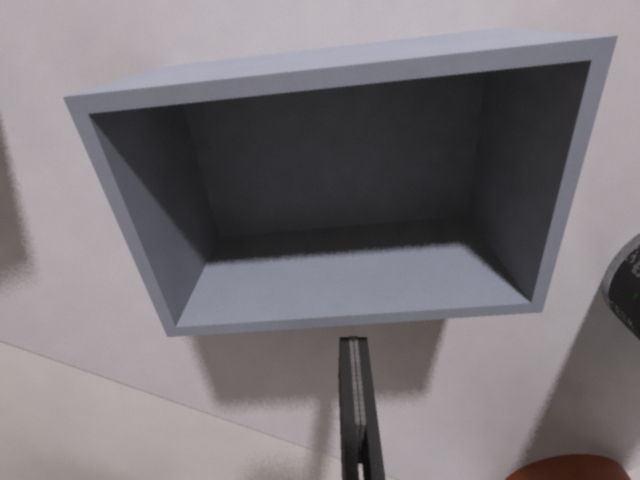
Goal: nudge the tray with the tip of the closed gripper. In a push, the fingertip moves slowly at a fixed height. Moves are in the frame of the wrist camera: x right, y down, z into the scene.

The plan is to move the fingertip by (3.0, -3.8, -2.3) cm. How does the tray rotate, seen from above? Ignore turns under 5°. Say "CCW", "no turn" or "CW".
CCW

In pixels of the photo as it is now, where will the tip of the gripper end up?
(458, 253)
